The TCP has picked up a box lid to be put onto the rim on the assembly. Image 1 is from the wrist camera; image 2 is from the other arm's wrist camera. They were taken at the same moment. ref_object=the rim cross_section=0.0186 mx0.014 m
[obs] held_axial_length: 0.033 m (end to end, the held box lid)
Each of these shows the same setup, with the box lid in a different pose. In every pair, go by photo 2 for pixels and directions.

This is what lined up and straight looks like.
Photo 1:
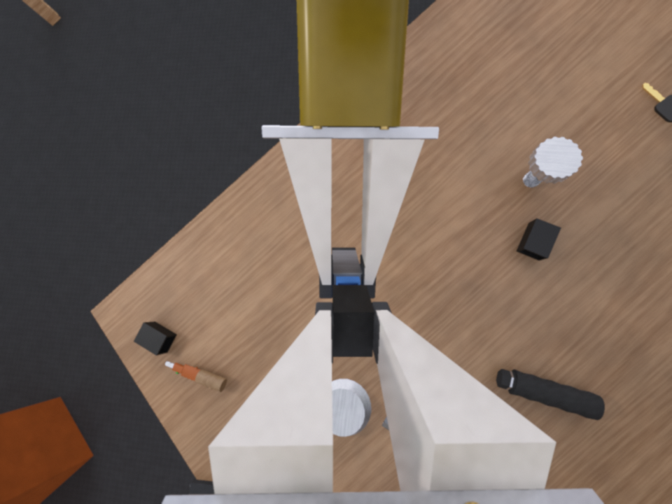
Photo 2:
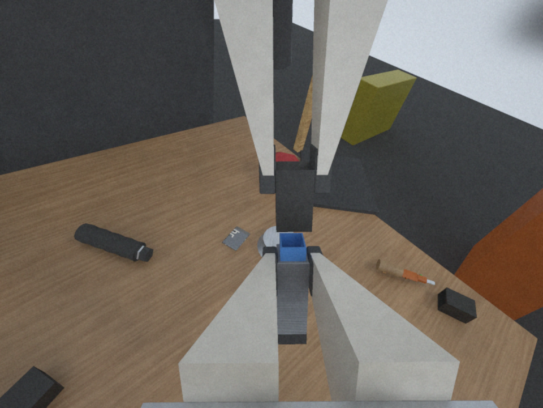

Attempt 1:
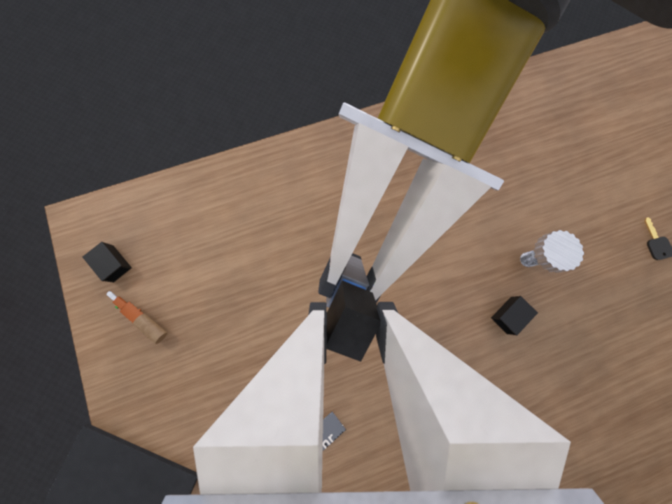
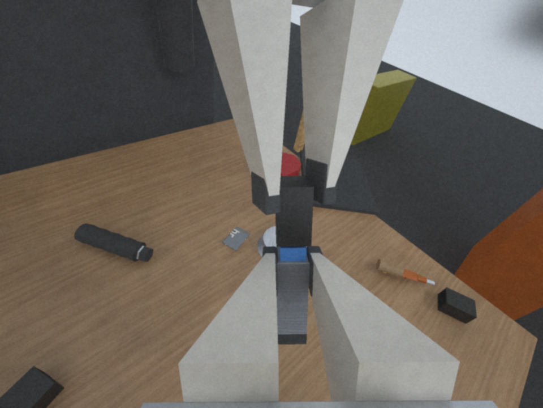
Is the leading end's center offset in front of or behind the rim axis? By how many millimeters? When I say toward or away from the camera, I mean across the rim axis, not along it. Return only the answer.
0 mm

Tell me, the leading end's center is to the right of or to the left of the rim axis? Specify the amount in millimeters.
0 mm

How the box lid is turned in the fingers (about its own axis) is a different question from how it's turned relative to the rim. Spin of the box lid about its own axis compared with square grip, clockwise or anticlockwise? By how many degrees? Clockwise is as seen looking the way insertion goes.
clockwise, 23.5°

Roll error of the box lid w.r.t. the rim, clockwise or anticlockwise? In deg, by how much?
0.0°

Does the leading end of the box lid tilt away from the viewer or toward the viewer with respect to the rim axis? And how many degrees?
0.0°

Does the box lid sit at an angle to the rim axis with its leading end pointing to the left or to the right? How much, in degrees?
right, 0.2°

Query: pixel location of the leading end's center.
(292, 236)

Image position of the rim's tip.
(292, 240)

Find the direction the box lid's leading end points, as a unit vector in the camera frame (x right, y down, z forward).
[0.01, 0.94, 0.34]

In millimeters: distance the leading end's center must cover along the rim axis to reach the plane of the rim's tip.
2 mm

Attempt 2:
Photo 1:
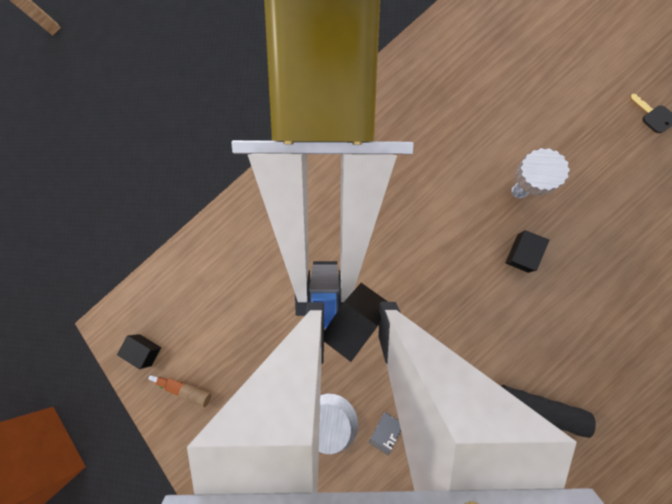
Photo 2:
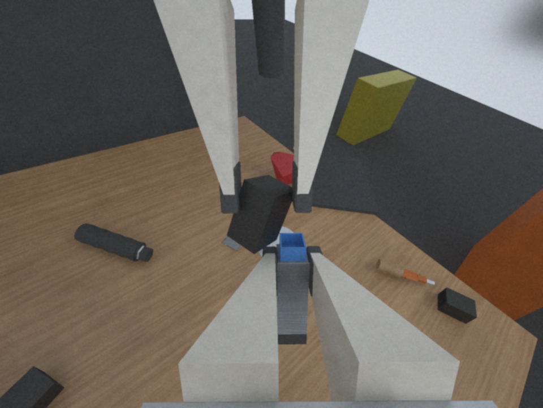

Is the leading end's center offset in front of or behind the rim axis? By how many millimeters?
in front, 6 mm

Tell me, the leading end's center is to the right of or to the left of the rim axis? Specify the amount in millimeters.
left, 22 mm

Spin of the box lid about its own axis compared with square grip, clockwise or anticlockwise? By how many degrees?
clockwise, 31.5°

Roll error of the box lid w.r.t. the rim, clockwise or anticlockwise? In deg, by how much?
clockwise, 30.8°

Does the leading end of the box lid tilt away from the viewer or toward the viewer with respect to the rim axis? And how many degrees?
away, 4.1°

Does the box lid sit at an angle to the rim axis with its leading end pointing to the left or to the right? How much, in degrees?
left, 19.3°

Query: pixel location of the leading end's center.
(252, 238)

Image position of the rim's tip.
(292, 240)

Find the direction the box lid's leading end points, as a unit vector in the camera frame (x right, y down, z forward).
[-0.32, 0.87, 0.38]

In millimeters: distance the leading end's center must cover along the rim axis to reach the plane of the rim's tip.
4 mm

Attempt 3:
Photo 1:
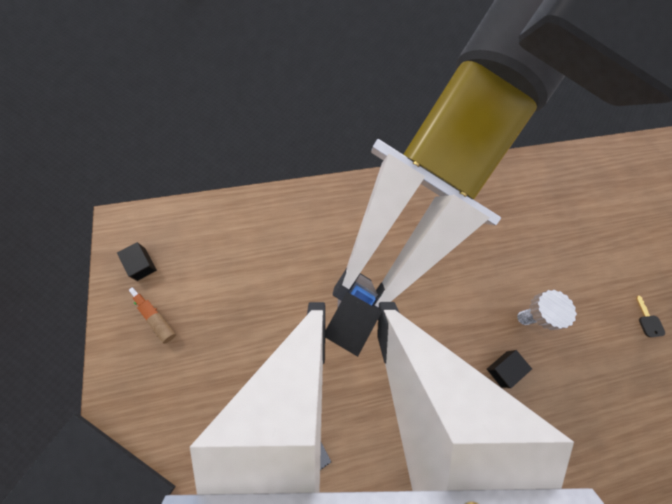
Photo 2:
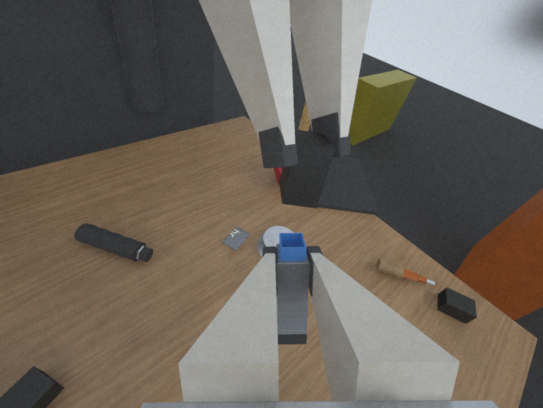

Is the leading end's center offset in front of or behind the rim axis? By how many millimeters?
behind, 4 mm

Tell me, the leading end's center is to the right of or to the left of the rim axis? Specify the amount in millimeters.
right, 2 mm

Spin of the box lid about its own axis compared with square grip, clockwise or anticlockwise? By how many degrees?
clockwise, 29.6°

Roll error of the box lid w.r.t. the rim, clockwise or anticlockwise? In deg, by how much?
anticlockwise, 3.1°

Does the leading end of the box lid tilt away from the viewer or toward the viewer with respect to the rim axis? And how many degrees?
away, 10.6°

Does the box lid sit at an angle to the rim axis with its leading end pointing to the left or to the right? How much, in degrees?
left, 11.6°

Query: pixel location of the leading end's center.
(296, 195)

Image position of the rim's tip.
(292, 240)

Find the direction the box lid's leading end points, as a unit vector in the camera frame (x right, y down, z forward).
[-0.17, 0.84, 0.51]

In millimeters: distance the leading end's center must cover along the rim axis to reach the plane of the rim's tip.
26 mm

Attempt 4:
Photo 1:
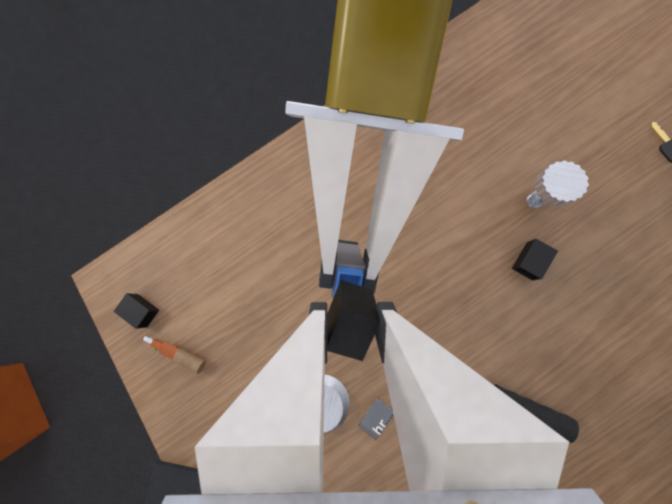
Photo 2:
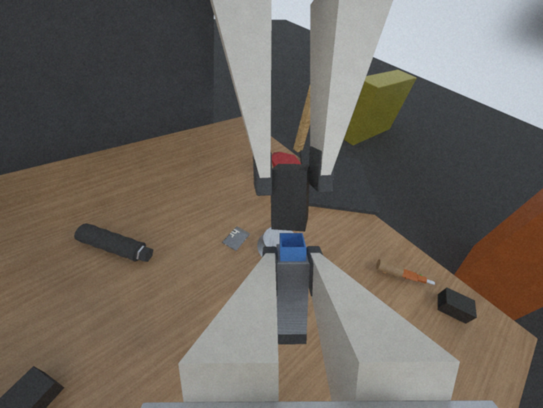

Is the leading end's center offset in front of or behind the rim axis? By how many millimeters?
behind, 5 mm

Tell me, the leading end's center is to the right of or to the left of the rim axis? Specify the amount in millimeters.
left, 1 mm

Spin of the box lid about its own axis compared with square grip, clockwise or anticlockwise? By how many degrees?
clockwise, 19.1°

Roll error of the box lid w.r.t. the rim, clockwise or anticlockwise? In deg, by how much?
clockwise, 11.4°

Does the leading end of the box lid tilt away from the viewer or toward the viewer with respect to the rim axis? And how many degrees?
toward, 3.0°

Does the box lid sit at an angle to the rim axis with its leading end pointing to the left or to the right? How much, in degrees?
right, 0.3°

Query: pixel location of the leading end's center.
(290, 223)

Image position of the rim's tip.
(292, 240)

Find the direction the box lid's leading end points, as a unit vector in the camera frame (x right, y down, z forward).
[0.01, 0.96, 0.29]

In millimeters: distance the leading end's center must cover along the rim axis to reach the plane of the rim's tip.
8 mm
